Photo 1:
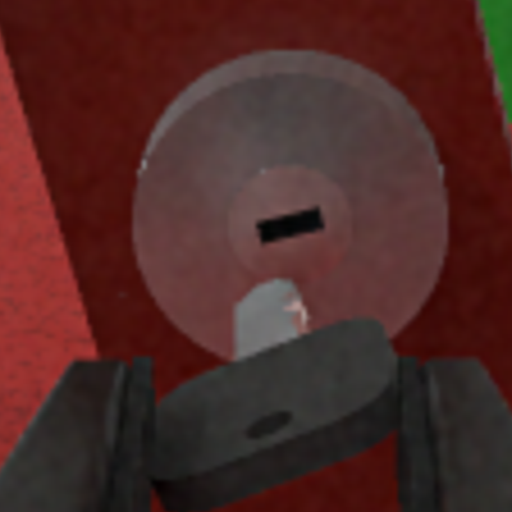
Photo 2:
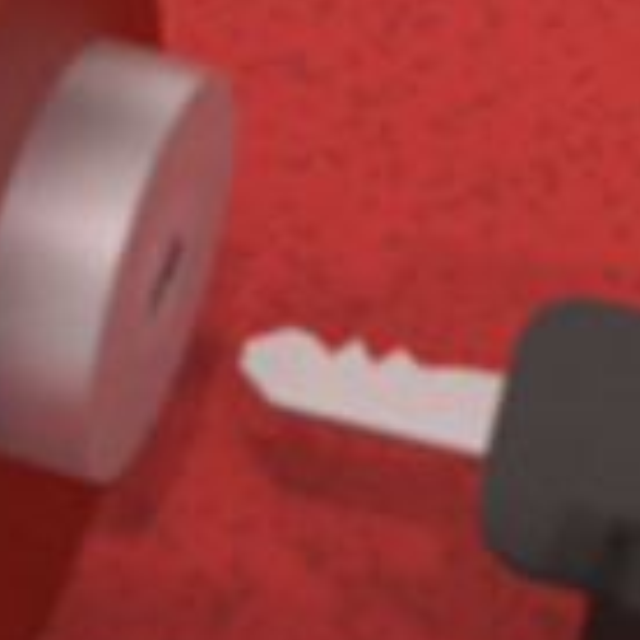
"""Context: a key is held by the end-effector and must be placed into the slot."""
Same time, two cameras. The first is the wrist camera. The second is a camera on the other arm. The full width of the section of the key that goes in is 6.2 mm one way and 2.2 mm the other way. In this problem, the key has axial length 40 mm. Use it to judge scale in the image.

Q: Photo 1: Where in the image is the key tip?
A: [271, 292]

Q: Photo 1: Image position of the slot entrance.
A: [290, 225]

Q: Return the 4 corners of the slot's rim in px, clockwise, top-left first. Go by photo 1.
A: [255, 222], [319, 206], [325, 229], [261, 244]

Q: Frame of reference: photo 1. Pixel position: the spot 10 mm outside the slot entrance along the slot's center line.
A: [289, 262]

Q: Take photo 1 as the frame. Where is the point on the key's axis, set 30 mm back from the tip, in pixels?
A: [275, 416]

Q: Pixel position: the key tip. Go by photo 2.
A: [245, 358]

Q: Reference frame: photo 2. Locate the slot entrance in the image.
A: [165, 276]

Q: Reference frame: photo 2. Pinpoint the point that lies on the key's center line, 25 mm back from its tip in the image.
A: [580, 439]

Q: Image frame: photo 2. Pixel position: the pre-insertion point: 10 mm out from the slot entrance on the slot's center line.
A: [295, 314]

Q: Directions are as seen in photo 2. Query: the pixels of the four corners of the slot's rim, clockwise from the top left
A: [179, 231], [181, 248], [150, 321], [148, 304]

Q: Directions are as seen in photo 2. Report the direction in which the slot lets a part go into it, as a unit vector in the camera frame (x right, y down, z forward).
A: [-0.95, -0.27, 0.14]

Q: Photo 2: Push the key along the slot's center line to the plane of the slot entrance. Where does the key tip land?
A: [154, 331]

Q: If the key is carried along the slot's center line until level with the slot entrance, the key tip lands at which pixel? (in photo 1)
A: [272, 265]

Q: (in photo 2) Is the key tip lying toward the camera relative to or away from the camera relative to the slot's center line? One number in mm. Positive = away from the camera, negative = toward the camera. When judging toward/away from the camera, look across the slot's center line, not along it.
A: 2

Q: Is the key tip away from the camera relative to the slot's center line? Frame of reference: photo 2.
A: Yes

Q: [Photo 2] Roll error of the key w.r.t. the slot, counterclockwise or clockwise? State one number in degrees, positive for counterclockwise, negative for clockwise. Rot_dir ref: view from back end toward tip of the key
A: 7

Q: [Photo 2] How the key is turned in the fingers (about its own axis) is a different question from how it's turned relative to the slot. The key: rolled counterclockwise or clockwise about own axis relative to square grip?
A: Counterclockwise

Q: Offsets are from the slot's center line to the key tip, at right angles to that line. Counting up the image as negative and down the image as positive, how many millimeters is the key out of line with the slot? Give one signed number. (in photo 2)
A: +4 mm

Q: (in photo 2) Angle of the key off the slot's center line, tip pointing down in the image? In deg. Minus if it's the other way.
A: 3

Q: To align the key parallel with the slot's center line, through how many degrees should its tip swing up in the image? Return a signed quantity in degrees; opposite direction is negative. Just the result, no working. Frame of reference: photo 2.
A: 3

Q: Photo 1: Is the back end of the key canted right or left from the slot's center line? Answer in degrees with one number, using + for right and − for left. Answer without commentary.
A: 1

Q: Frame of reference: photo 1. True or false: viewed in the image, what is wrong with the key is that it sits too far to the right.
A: False

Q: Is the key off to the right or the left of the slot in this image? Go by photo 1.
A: The left
